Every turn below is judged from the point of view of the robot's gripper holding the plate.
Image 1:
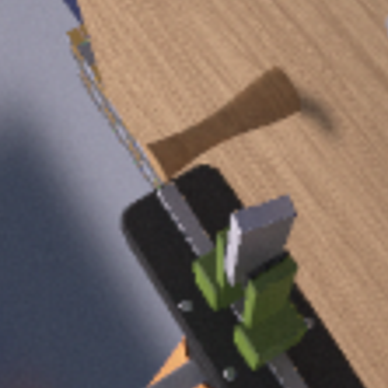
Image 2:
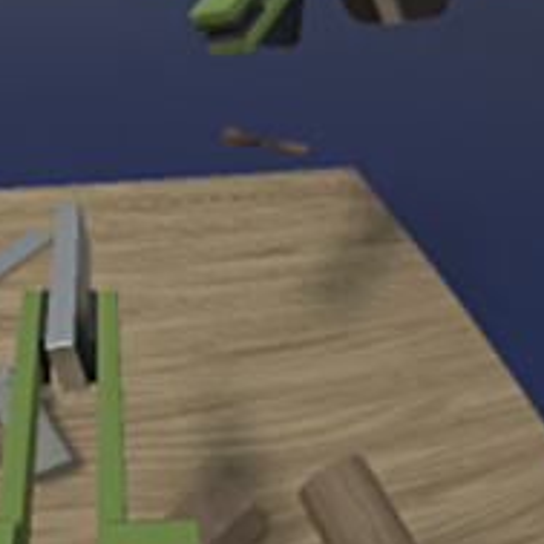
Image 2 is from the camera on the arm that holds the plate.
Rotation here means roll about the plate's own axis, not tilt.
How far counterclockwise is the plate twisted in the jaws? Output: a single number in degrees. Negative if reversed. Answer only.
12
